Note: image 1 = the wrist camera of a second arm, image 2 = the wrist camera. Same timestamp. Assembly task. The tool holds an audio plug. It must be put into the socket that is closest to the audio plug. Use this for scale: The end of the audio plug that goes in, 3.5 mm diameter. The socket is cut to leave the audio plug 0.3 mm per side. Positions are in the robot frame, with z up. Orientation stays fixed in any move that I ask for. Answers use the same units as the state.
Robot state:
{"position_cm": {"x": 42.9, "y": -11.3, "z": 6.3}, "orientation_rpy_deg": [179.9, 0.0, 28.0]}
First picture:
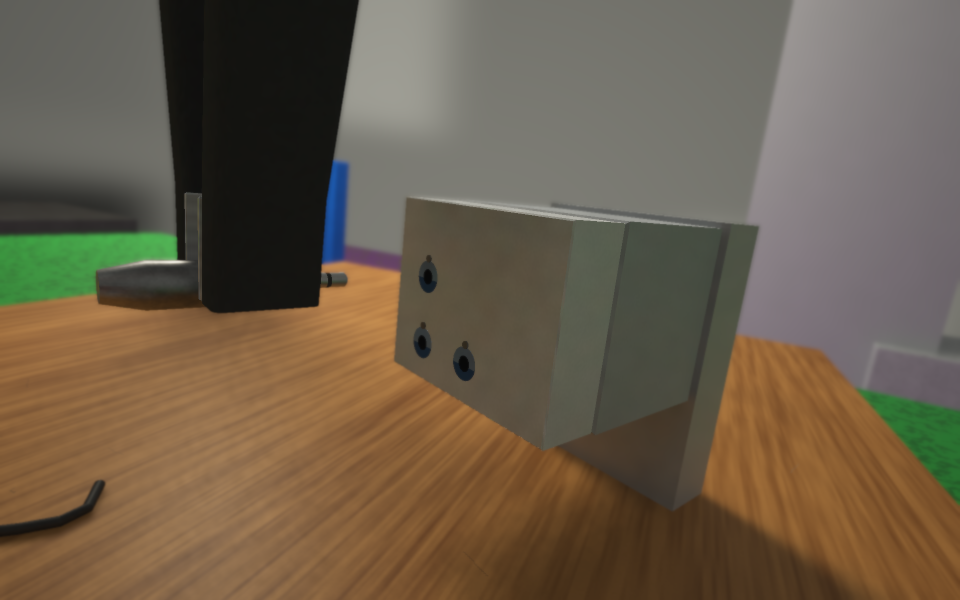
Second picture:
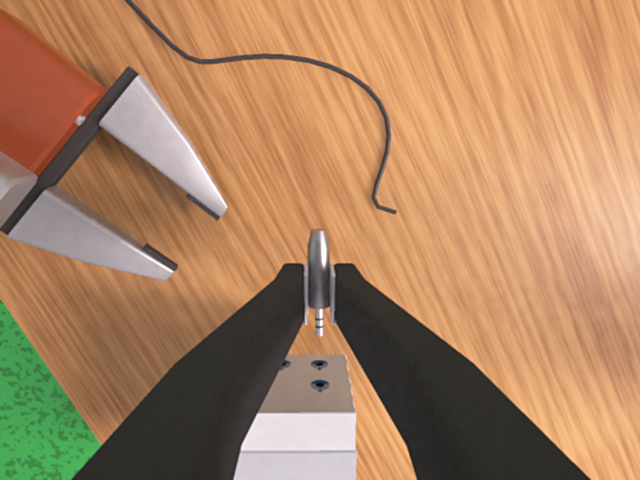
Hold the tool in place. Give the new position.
{"x": 42.9, "y": -11.3, "z": 6.3}
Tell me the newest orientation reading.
[179.9, 0.0, 28.0]
